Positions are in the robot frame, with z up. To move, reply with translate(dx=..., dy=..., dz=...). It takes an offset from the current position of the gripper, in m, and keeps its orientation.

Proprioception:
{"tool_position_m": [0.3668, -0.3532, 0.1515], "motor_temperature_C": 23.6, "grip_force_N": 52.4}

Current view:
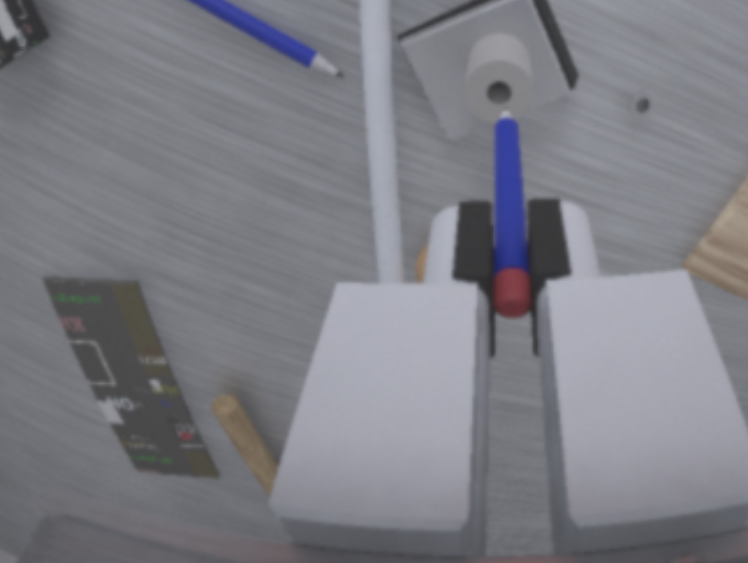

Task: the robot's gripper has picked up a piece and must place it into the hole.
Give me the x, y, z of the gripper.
[0.3668, -0.3532, 0.1515]
